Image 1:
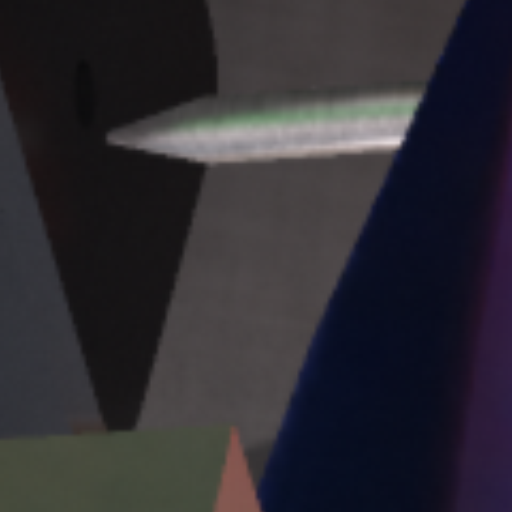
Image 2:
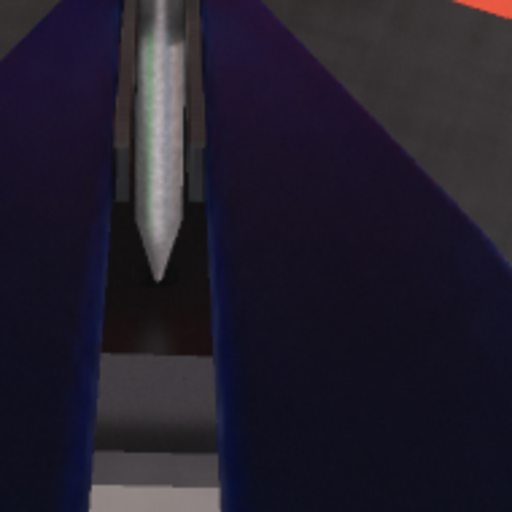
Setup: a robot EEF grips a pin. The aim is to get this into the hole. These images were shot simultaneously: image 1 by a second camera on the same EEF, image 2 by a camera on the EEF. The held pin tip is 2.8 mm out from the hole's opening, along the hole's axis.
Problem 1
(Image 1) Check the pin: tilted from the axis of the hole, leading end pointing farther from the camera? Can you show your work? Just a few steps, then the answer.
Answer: Leading end at (108, 137)
20 mm back along its center line: (384, 117)
If it were straight, that would be at (386, 125)
The difference has a component of 1.3 px closer to the camera
At about 2.33 px/mm, that's 1.3 / 2.33 = 0.6 mm
Its back end leans asin(0.6 / 20) = 2° that way, so its leading end points farther from the camera
Final answer: Yes
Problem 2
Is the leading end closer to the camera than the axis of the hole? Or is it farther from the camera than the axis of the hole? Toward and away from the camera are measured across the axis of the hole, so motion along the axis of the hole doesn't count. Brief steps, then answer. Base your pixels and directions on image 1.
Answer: Image 1: leading end at (108, 137), hole at (84, 94)
Image 2: leading end at (158, 279), hole at (156, 274)
Let g be the gap along the axis, d the offset away from image 1's camera, and s the offset downward in image 1
s ≈ 3.2 mm
In image 1 it looks 1.5 mm out along the axis: 0.96 g + 0.29 d = 1.5
In image 2 it looks 0.2 mm across the axis (right is positive): 0.58 d + 0.82 s = 0.2
Solving: g = 2.8 mm, d = -4.2 mm
Final answer: Closer
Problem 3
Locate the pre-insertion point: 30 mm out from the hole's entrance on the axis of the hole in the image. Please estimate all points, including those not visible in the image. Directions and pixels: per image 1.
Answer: (492, 76)
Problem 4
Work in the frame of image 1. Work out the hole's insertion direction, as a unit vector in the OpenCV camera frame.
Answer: [-1.00, 0.04, 0.03]
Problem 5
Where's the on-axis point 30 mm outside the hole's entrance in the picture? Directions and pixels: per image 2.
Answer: (171, 15)
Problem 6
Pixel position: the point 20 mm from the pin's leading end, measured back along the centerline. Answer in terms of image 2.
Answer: (160, 102)
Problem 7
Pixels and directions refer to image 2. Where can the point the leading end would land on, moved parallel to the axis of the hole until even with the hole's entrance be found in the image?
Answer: (156, 303)
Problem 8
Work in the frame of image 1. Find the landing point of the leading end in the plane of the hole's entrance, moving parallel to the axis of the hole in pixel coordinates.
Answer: (69, 139)
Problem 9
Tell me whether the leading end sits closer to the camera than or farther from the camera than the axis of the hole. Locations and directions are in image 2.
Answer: Closer
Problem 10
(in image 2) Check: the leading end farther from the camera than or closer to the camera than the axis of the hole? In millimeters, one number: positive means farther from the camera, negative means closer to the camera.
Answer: -5.3
